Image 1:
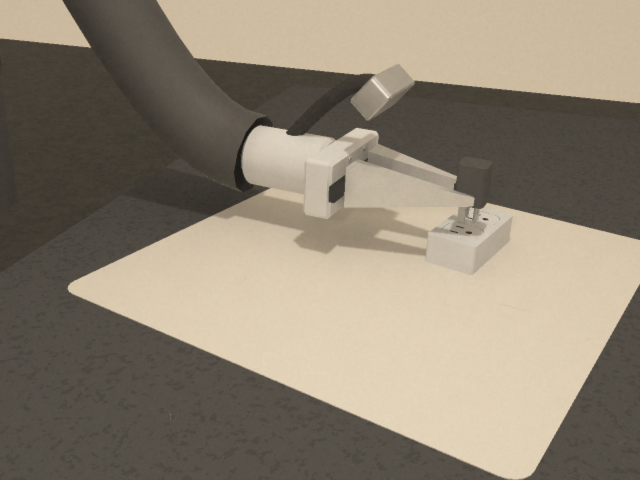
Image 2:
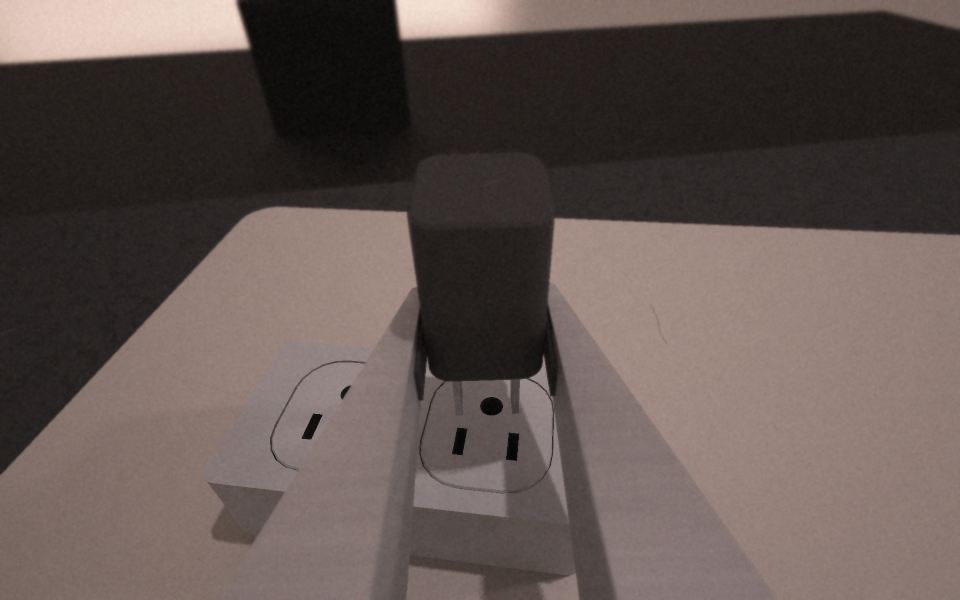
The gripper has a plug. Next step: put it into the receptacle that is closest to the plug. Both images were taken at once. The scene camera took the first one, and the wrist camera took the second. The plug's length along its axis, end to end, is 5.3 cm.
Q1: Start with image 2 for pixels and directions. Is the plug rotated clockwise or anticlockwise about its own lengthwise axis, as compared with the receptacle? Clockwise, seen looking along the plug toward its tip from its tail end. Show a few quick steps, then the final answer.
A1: Across its tip, its midline runs from [456, 387] to [516, 385]
Matched to the receptacle, that would run from [456, 384] to [516, 389]
So it's rolled about 9° anticlockwise
=> Anticlockwise

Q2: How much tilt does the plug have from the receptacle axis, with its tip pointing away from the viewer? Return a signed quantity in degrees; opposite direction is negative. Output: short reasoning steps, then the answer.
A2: If it were straight, the plug would be seen about 39° from end-on
It's seen about 39° from end-on
Its tail end leans 39 - 39 = 0°
=> 0

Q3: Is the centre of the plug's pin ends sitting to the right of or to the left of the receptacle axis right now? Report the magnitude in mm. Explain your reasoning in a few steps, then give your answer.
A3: Tip at [486, 386], receptacle at [488, 425]
Gap along the axis ≈ 10.2 mm
Pushed straight in, it lands at [487, 412]
Its miss has a component of 1.3 px to the left
Scale that way ≈ 4.02 px/mm
Offset = 1.3 / 4.02 = 0.3 mm
=> 0.3 mm left

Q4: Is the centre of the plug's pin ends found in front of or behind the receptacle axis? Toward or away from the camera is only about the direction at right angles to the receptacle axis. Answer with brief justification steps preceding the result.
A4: Image 2: tip at [486, 386], receptacle at [488, 425]
Image 1: tip at [468, 220], receptacle at [462, 230]
Let g be the gap along the axis, d the offset away from image 2's camera, and s the offset to the right in image 2
s ≈ -0.3 mm
In image 2 it looks 9.0 mm out along the axis: 0.57 g + 0.82 d = 9.0
In image 1 it looks 9.1 mm out along the axis: 0.92 g - 0.09 d - 0.38 s = 9.1
Solving: g = 10.2 mm, d = 3.9 mm
=> Behind
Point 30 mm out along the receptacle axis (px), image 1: [466, 198]
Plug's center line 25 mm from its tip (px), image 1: [471, 193]
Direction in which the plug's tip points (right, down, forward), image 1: [-0.04, 0.91, 0.42]
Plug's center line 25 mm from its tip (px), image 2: [483, 308]
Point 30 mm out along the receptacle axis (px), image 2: [486, 339]
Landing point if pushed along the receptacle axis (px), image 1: [467, 231]
